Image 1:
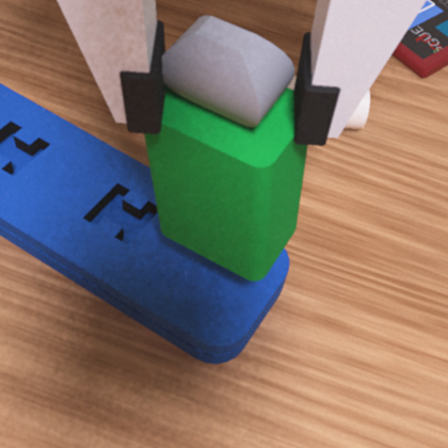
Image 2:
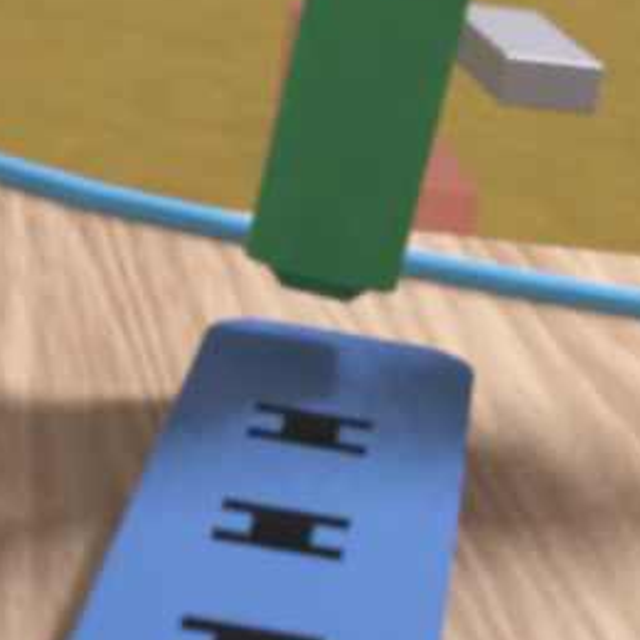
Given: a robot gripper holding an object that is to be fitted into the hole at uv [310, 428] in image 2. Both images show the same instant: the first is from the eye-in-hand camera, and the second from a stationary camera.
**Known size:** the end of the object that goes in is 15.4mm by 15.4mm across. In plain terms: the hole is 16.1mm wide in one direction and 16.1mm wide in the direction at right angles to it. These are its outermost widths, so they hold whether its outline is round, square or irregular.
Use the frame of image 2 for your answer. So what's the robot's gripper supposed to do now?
Tilt the object's rear end 5° left and 4° farther from the camera, pivoting on its tip. Move the object 2.2 mm right and 33.3 mm closer to the camera. Then slide it straight in.

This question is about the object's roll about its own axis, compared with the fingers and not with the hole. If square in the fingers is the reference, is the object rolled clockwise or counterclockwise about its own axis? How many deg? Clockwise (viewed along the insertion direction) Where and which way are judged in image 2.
clockwise, 29°
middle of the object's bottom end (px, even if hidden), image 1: (228, 239)
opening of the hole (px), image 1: (122, 213)
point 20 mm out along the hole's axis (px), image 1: (119, 168)
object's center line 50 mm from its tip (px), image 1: (226, 110)
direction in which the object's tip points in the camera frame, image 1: [-0.03, 0.56, 0.83]
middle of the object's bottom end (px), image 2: (317, 285)
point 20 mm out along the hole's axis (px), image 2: (332, 286)
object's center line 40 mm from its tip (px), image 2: (381, 21)
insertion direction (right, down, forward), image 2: [-0.15, 0.96, 0.25]
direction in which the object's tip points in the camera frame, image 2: [-0.23, 0.92, 0.32]
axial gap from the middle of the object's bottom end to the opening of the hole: 10.8 mm
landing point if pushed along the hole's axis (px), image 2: (305, 356)
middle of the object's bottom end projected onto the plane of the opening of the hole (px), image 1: (225, 261)

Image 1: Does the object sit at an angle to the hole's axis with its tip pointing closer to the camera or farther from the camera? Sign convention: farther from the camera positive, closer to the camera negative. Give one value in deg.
2
